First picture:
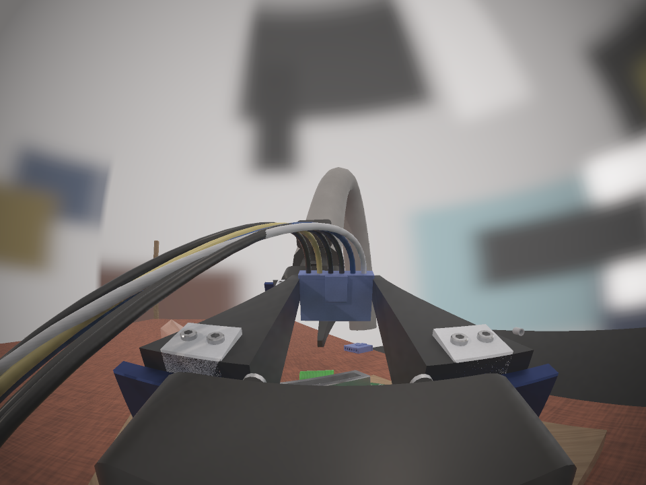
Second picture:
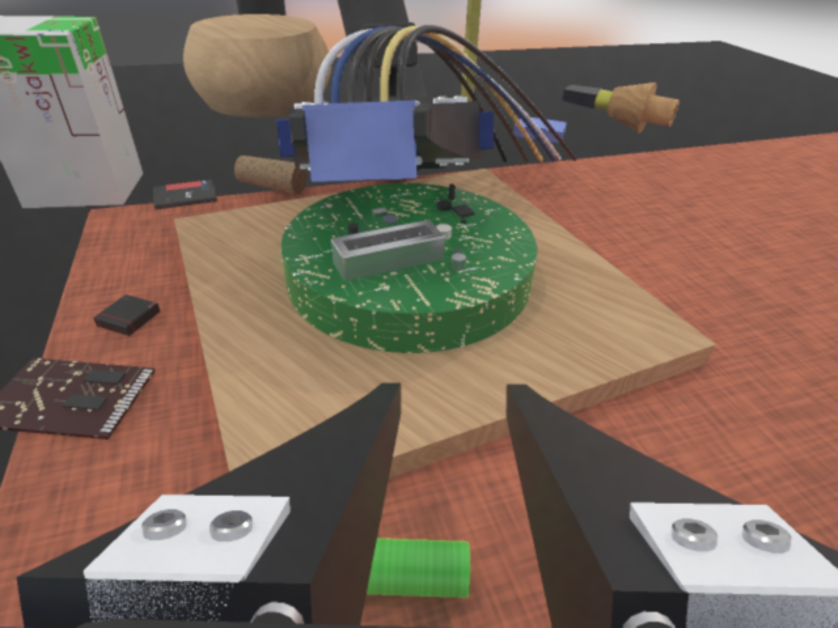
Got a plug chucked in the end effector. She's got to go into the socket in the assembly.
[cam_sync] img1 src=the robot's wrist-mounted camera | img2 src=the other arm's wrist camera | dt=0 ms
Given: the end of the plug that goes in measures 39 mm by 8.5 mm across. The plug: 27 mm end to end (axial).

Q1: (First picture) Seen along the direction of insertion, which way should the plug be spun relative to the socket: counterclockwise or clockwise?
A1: It should be spun counterclockwise.
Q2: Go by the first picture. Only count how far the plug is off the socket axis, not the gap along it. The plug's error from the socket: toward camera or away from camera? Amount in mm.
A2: Away from camera, 13.5 mm.
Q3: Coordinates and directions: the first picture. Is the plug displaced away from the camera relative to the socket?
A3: Yes
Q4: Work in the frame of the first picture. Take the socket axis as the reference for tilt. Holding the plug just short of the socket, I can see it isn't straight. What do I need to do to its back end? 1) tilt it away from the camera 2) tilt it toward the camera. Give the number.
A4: 1
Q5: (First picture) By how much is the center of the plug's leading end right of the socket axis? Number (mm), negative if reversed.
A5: 8.1
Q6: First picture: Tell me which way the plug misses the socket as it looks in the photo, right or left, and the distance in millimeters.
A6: Right, 8.1 millimeters
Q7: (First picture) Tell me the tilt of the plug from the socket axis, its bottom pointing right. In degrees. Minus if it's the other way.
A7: -3
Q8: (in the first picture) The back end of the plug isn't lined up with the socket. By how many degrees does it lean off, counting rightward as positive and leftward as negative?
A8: +3°
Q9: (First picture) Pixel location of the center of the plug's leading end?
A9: [335, 318]
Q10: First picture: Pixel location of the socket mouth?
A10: [324, 380]
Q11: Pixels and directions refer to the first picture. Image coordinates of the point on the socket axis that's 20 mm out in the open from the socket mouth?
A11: [322, 344]
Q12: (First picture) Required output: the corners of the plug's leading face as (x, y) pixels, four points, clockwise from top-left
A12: [302, 314], [368, 314], [370, 321], [300, 320]
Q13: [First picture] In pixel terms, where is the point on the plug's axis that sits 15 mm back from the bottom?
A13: [336, 293]
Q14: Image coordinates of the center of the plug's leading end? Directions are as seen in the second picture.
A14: [365, 179]
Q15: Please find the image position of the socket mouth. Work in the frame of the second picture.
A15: [388, 237]
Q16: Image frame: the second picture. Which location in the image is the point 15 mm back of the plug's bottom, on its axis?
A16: [362, 138]
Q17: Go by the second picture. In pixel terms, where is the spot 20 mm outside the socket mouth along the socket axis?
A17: [388, 194]
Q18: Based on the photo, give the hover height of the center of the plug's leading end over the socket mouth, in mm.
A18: 32.5 mm
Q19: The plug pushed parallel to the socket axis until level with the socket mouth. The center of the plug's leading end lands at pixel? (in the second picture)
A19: [367, 253]
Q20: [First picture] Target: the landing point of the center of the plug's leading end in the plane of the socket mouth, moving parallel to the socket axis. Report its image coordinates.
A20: [339, 372]
